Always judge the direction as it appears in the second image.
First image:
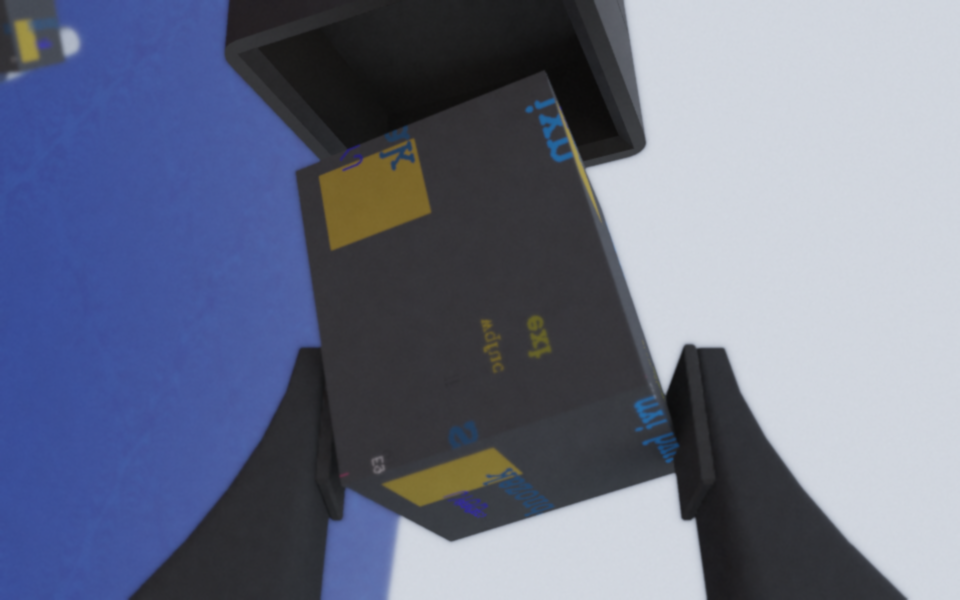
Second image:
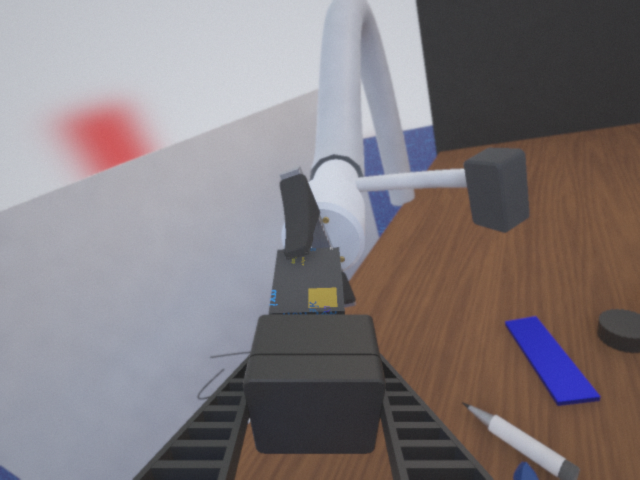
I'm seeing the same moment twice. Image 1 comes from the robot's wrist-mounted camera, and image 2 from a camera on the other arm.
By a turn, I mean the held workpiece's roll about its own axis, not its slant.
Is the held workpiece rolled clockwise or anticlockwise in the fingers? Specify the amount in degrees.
19° clockwise

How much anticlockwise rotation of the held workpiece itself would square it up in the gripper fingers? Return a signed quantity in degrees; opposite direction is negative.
19

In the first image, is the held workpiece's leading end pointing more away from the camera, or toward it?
away
